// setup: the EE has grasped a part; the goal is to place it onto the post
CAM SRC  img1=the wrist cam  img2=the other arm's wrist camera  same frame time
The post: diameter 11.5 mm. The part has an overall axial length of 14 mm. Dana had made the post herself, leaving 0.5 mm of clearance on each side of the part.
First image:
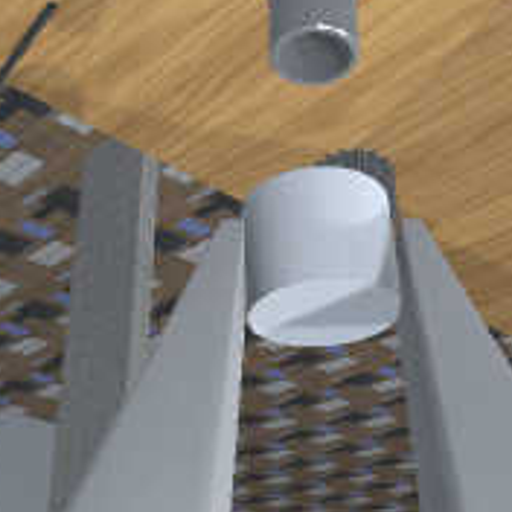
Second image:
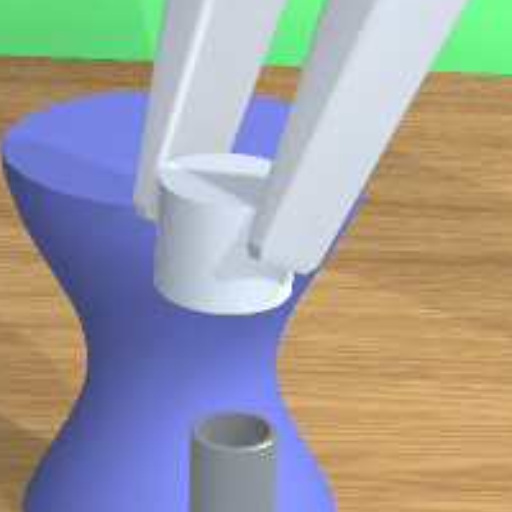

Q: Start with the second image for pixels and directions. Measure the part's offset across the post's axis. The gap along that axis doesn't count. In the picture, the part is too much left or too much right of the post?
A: Too much left
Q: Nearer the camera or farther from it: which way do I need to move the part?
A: Farther from it.
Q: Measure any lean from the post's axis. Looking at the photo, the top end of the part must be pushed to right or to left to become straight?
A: left
